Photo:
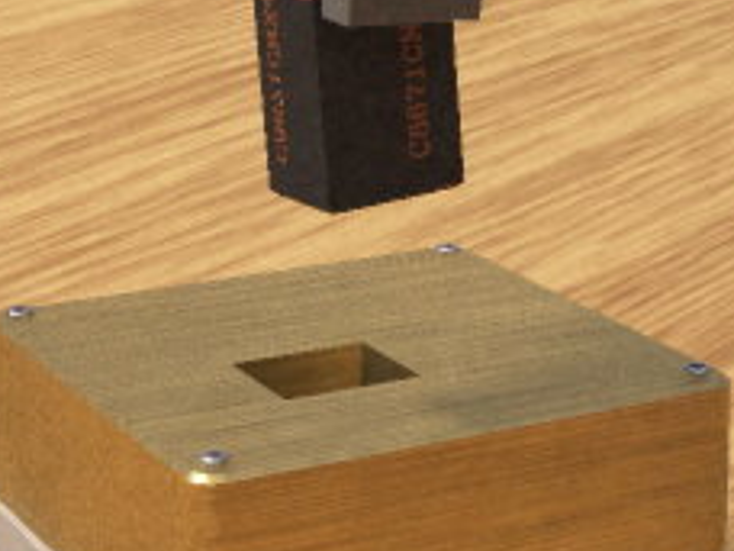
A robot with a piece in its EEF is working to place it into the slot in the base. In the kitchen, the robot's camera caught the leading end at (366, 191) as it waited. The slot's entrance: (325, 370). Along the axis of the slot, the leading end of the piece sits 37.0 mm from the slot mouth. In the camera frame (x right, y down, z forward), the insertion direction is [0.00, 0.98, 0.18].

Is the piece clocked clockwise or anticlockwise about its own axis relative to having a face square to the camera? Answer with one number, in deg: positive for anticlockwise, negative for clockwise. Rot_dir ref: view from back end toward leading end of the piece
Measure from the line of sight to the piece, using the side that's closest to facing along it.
29
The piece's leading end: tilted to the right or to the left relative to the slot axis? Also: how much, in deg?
5° right
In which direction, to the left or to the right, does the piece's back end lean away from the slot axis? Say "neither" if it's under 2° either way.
left
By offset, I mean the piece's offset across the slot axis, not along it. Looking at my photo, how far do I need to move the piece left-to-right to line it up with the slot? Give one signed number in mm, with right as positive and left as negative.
-6.6 mm
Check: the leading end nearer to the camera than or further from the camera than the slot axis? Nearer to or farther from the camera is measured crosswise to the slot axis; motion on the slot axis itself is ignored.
nearer
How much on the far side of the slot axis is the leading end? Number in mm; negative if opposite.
-22.7
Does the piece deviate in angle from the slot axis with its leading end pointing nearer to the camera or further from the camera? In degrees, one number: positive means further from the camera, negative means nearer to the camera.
-1
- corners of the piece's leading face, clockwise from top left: (277, 195), (399, 169), (456, 187), (332, 215)
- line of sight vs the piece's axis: 76°
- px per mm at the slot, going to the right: 5.9
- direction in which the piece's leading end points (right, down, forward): [0.08, 0.98, 0.17]
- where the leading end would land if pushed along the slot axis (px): (365, 417)
